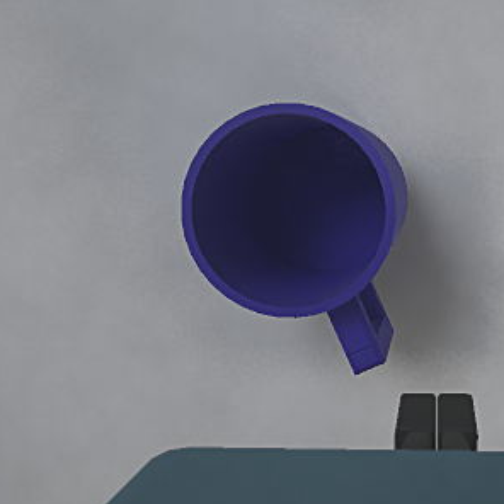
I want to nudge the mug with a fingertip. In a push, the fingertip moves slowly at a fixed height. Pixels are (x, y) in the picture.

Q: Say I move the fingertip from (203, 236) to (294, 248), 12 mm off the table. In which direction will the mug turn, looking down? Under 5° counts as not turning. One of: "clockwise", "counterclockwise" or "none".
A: counterclockwise
